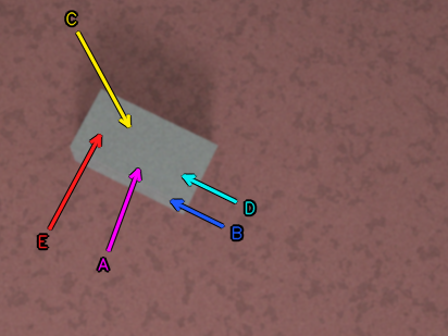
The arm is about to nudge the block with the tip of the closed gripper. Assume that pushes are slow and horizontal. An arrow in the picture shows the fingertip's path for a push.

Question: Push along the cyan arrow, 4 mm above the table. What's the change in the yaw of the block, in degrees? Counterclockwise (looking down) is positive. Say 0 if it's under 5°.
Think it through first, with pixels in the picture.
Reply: The push goes from (235, 201) to (184, 176).
In the picture, it goes mostly left.
The center of mass is at (143, 153).
The push's line passes through the center of mass.
Pushing left, through the center of mass, slides it with almost no turn.
Answer: 0
